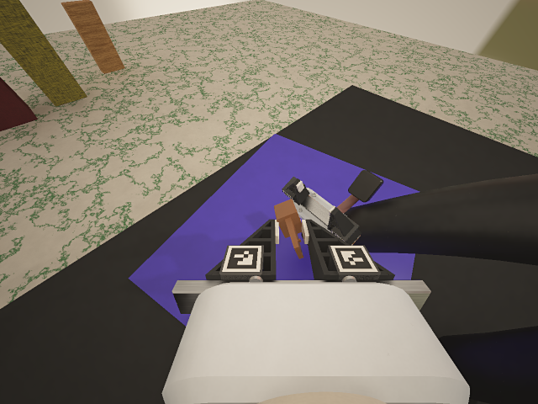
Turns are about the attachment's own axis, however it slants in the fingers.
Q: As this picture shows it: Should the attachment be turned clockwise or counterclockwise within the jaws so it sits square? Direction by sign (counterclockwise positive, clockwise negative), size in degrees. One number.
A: -22
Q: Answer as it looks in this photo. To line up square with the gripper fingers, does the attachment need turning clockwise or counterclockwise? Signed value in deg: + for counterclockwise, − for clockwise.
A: -22
